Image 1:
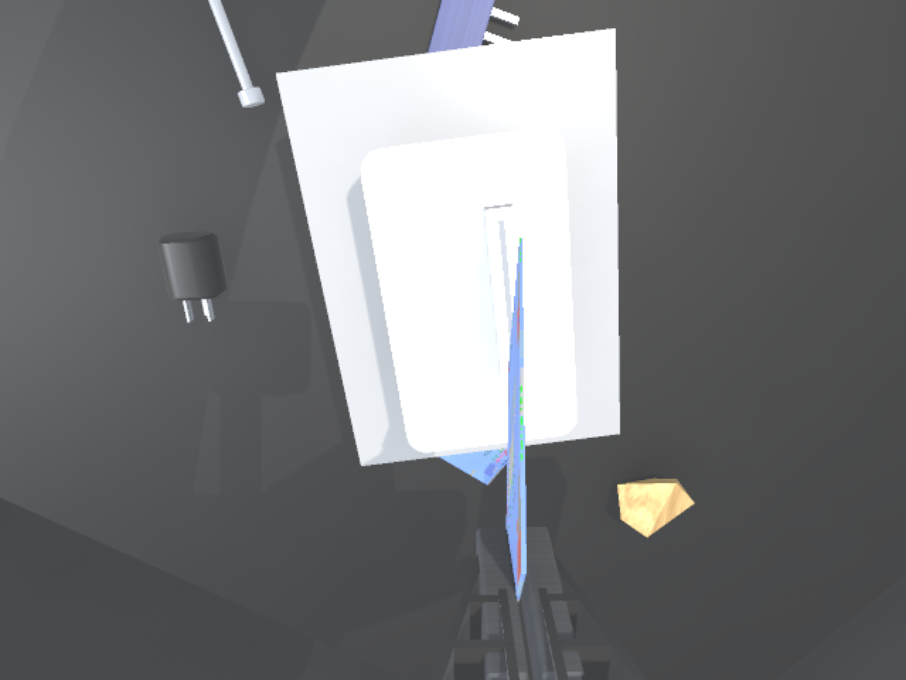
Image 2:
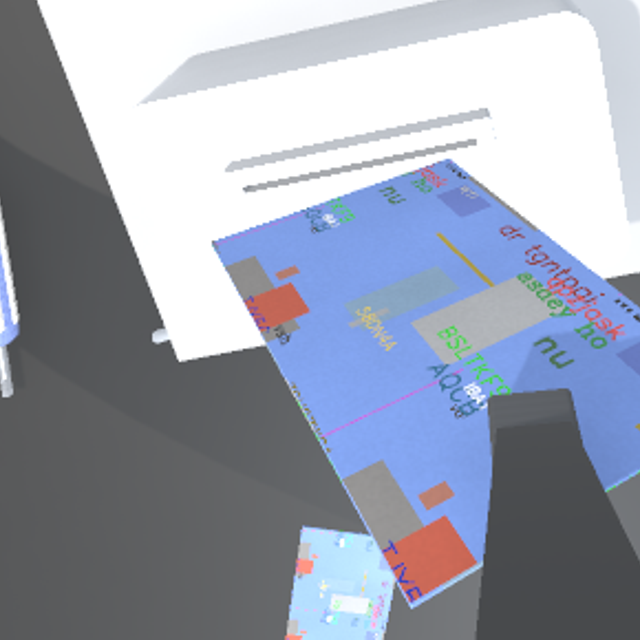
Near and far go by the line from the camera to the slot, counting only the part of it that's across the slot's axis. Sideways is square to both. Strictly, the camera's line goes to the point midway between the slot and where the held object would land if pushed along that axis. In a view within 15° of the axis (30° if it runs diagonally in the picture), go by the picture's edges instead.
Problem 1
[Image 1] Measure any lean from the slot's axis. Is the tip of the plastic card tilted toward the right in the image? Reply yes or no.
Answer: yes

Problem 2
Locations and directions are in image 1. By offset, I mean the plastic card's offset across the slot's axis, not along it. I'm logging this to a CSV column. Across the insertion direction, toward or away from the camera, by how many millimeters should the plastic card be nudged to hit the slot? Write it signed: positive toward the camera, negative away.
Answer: -3

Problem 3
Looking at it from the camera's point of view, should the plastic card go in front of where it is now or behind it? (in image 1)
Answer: behind

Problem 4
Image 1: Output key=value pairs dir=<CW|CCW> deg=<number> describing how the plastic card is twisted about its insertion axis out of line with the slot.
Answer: dir=CW deg=6

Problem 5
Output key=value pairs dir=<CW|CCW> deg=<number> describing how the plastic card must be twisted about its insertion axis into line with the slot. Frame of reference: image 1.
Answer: dir=CCW deg=6

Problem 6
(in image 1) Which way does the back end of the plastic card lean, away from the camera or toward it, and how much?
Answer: Away from the camera, 24 degrees.

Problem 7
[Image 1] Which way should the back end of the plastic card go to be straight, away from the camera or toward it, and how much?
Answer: Toward the camera, 24 degrees.
